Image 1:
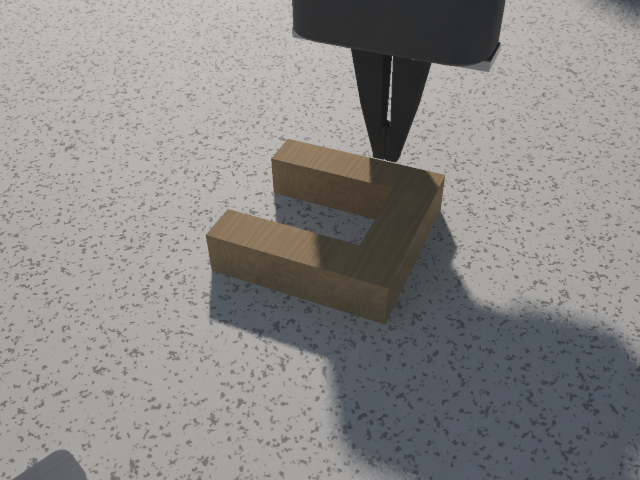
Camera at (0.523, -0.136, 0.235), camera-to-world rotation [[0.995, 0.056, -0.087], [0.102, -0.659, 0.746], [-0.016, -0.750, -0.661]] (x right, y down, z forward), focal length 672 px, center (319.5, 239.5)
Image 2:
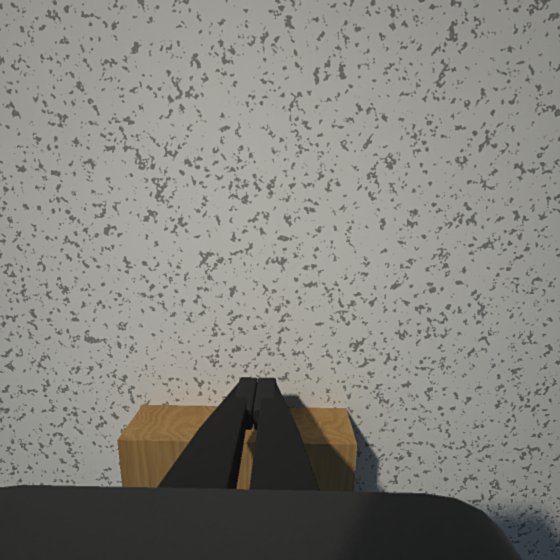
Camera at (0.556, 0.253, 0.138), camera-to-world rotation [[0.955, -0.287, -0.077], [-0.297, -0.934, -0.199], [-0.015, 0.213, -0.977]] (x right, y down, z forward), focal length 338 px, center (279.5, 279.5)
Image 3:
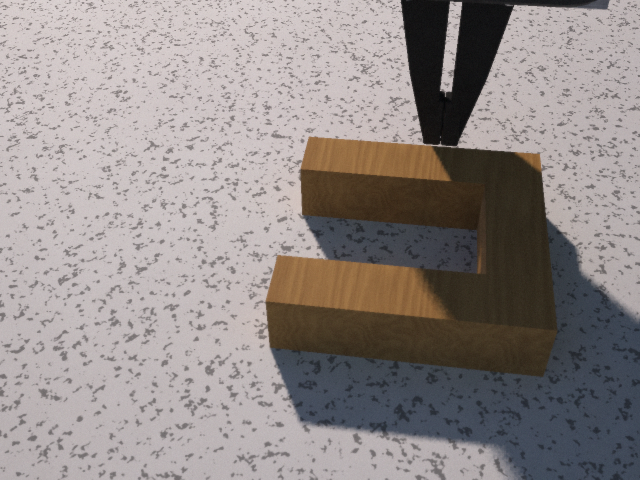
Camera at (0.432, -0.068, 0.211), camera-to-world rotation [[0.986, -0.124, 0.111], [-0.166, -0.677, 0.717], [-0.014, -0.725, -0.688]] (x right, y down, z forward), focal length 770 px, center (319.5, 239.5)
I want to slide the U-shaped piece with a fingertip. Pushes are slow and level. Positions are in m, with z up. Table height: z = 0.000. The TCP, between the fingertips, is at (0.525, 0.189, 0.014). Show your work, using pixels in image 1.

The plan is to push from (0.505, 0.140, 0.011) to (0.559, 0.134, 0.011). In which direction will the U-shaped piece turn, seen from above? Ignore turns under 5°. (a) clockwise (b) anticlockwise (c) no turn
Center of mass: (344, 225)
Path: (347, 211) to (450, 223)
Looking along the push, its line passes 0.012 m left of the center of mass.
Pushing on the left turns it clockwise.
Answer: a
